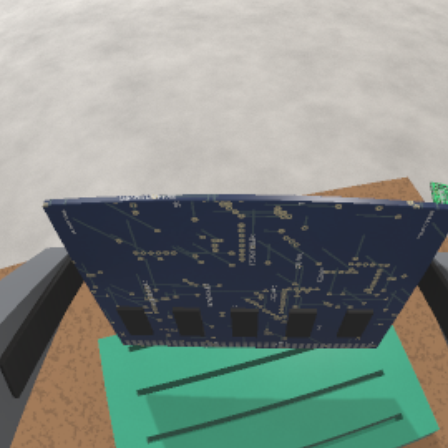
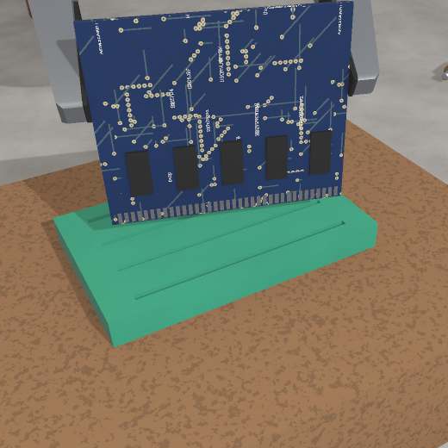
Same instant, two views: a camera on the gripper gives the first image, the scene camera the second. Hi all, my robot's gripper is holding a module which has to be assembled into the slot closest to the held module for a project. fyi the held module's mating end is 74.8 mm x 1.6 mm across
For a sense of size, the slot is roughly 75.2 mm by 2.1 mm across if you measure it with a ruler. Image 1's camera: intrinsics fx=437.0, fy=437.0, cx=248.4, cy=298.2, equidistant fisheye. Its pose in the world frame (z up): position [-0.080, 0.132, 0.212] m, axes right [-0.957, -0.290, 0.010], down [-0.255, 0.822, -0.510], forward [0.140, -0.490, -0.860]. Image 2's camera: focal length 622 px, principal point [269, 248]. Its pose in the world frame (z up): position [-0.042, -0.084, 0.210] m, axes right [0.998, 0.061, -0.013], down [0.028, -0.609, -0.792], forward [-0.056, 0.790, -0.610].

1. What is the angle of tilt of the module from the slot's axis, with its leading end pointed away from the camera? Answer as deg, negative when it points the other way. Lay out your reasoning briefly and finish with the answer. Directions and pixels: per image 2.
Leading end at [229, 208]
50 mm back along its center line: [221, 56]
If it were straight, that would be at [220, 57]
The difference has a component of 1.7 px further from the camera
At about 1.32 px/mm, that's 1.7 / 1.32 = 1.3 mm
Its rear end leans asin(1.3 / 50) = 1° that way, so its leading end points nearer to the camera
So: -1
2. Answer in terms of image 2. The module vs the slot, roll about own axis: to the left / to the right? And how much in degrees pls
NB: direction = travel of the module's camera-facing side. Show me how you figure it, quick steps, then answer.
Across its leading end, its midline runs from [117, 223] to [335, 195]
Matched to the slot, that would run from [123, 241] to [322, 180]
So it's rolled about 17° to the left
So: Left, 17 degrees
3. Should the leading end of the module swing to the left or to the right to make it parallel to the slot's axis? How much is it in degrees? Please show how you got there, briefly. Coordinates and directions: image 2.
Leading end at [229, 208]
50 mm back along its center line: [221, 56]
If it were straight, that would be at [220, 57]
The difference has a component of 0.7 px to the right
At about 3.64 px/mm, that's 0.7 / 3.64 = 0.2 mm
Its rear end leans asin(0.2 / 50) = 0° that way
So: 0 degrees
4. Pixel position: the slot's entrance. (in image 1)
[255, 362]
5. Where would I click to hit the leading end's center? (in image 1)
[249, 345]
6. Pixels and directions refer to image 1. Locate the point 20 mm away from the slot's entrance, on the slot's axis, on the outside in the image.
[257, 334]
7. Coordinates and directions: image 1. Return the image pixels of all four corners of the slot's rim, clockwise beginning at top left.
[139, 389], [361, 329], [363, 334], [141, 395]
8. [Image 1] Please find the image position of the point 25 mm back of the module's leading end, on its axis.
[250, 304]
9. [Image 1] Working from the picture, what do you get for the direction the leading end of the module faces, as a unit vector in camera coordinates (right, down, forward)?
[0.00, 0.49, 0.87]
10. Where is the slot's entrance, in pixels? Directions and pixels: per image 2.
[225, 233]
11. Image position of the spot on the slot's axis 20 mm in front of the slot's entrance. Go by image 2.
[221, 181]
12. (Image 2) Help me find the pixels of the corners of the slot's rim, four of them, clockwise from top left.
[119, 266], [315, 200], [318, 203], [122, 270]
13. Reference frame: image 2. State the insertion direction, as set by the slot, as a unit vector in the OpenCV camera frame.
[0.01, 0.79, 0.61]
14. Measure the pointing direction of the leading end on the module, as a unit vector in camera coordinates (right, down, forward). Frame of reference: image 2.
[0.01, 0.81, 0.59]
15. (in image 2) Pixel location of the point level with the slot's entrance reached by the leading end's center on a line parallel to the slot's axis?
[231, 234]
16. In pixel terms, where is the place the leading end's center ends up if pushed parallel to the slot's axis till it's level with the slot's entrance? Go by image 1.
[249, 359]
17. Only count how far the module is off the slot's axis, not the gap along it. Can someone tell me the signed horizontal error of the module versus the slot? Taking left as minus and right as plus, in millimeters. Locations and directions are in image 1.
-1.9 mm
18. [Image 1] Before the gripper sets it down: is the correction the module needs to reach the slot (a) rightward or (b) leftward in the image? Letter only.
a
